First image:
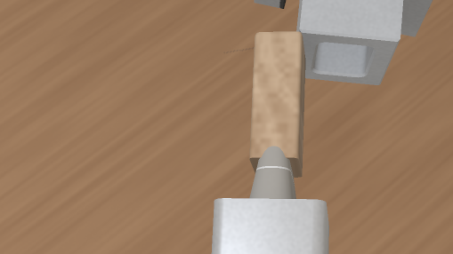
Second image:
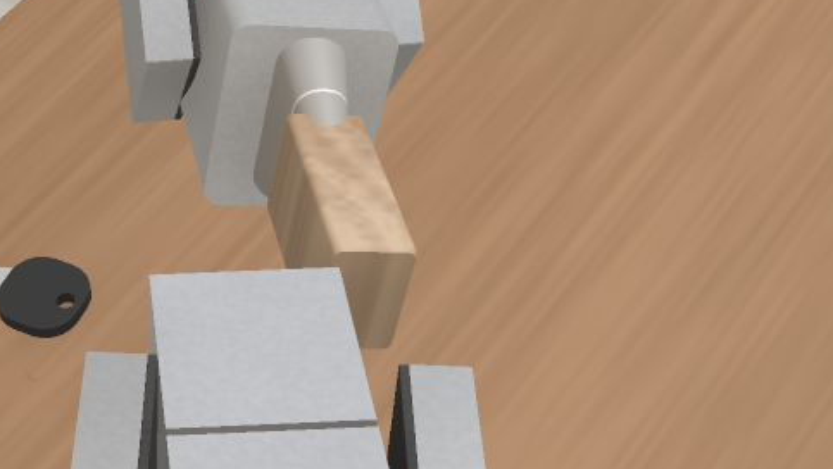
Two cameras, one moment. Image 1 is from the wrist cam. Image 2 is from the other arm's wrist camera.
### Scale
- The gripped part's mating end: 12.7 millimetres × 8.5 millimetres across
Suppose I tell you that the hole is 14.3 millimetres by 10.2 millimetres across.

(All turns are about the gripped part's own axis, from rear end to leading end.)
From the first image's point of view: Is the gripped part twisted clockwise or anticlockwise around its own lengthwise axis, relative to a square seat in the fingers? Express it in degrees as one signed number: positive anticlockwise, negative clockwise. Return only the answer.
7

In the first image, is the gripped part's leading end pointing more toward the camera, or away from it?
away

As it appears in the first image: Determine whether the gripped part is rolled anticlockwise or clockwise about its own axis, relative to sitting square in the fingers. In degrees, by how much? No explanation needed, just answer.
anticlockwise, 7°
